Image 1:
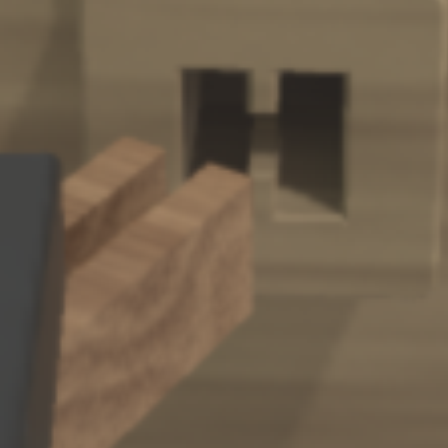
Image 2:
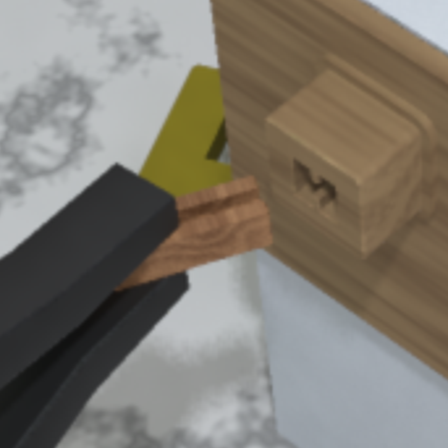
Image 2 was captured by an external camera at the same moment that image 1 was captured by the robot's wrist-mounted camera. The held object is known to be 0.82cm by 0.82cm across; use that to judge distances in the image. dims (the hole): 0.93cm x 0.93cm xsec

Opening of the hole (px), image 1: [262, 145]
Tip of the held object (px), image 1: [191, 219]
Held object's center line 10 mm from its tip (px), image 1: [81, 313]
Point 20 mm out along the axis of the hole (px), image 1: [241, 356]
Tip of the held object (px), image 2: [263, 209]
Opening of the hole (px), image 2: [314, 190]
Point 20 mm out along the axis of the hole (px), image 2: [226, 265]
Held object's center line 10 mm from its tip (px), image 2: [203, 227]
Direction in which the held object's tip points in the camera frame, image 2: [0.93, -0.28, 0.24]
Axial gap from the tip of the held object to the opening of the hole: 8 mm
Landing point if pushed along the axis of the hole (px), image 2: [298, 180]
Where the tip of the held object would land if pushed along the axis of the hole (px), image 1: [203, 143]
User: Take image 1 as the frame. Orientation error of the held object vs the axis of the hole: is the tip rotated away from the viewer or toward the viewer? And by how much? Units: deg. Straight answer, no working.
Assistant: 4° toward
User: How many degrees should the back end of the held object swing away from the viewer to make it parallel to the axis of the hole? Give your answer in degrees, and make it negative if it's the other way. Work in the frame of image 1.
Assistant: -4
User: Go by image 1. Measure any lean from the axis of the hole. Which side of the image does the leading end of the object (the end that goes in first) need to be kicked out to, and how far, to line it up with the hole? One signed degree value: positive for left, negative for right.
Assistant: 28°
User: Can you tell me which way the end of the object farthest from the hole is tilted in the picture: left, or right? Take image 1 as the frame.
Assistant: Left
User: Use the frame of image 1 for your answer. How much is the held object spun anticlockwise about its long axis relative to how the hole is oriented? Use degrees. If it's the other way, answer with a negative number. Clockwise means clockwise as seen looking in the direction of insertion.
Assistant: 0
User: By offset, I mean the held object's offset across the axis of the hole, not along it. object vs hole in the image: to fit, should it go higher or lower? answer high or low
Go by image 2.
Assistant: low
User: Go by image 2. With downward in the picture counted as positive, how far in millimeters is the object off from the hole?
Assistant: -3 mm
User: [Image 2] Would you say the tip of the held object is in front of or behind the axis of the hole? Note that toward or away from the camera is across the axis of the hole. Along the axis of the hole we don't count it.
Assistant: Behind
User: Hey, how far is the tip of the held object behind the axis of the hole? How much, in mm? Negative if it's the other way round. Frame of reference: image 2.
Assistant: 2
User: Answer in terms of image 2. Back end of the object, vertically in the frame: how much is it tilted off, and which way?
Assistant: 24°, up
